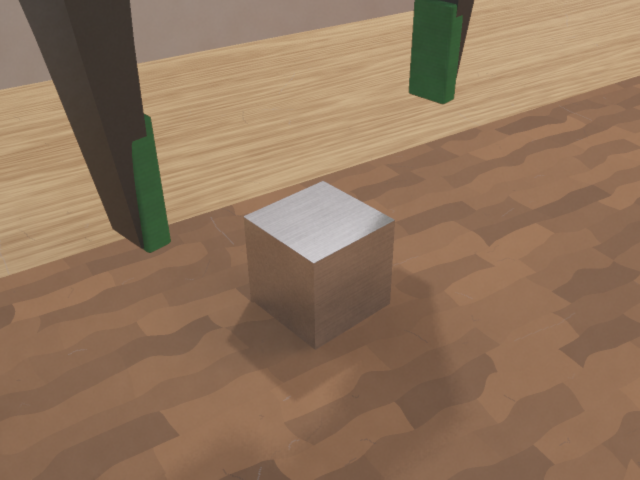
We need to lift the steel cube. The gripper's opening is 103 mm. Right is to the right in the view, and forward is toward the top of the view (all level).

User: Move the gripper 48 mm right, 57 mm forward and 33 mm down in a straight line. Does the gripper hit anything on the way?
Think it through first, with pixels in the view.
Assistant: Path of the gripper's tip: (311, 154) to (446, 162)
Height above the table: 51 mm to 17 mm
After 49 mm, a finger hits the steel cube at (271, 214).
Answer: Yes
